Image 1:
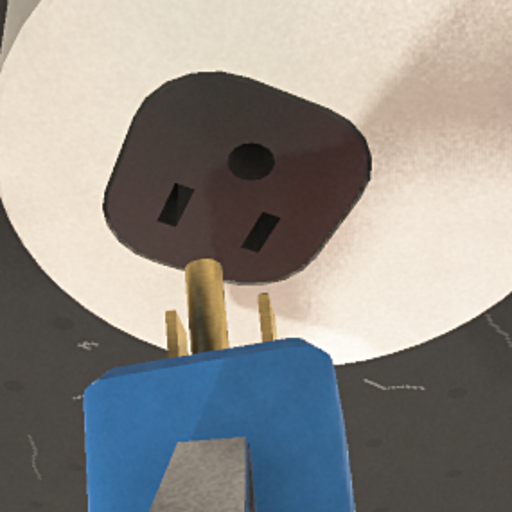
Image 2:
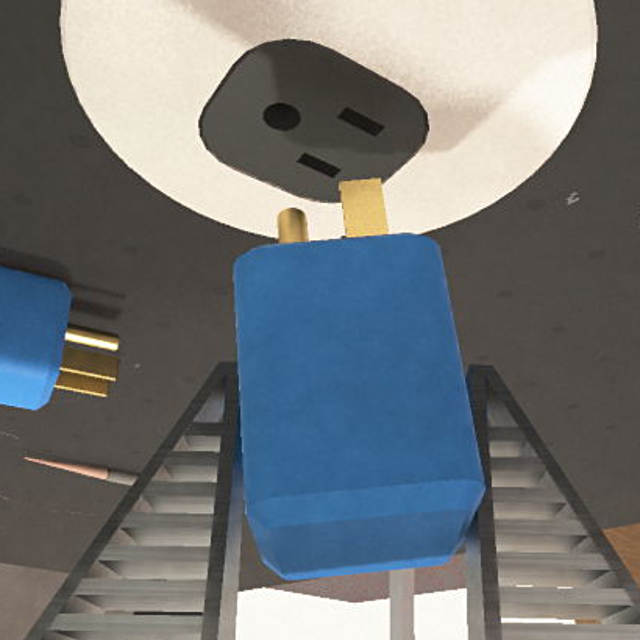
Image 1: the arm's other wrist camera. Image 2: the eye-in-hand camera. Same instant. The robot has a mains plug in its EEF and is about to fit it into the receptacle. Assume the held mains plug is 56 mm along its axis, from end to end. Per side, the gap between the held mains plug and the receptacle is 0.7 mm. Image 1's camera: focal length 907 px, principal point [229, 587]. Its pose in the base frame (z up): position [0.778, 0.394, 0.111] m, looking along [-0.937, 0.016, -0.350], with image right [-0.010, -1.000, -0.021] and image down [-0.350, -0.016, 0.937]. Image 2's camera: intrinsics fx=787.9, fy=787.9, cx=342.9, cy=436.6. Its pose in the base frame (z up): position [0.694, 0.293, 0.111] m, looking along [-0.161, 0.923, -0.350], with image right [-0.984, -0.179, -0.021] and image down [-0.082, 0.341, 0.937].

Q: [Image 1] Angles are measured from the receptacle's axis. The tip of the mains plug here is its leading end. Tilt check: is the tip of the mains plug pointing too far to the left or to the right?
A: left

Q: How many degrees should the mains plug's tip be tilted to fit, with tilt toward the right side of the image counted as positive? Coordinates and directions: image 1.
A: 6°

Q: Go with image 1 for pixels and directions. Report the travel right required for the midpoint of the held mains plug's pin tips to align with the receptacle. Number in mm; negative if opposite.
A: +2

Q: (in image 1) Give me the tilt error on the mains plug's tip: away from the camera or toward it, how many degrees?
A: Toward the camera, 6°

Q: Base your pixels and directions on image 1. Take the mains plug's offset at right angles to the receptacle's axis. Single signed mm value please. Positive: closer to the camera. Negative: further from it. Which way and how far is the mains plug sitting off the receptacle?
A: -3

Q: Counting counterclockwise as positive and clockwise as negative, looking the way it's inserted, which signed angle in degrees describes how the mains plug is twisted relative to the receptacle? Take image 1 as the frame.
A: 34°
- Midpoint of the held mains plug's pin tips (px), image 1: [212, 292]
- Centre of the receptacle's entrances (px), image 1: [233, 193]
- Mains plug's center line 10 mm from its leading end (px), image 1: [218, 360]
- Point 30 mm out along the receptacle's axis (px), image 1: [228, 386]
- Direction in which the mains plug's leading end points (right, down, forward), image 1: [-0.08, -0.96, 0.25]
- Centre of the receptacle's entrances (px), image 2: [313, 132]
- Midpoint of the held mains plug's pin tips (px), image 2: [327, 212]
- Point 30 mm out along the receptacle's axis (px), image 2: [306, 292]
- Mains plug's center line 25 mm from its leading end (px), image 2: [343, 344]
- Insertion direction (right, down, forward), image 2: [0.02, -0.94, 0.35]
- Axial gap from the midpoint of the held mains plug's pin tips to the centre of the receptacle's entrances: 13 mm
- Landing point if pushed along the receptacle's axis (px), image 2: [329, 145]
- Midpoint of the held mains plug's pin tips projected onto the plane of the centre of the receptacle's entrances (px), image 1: [215, 211]
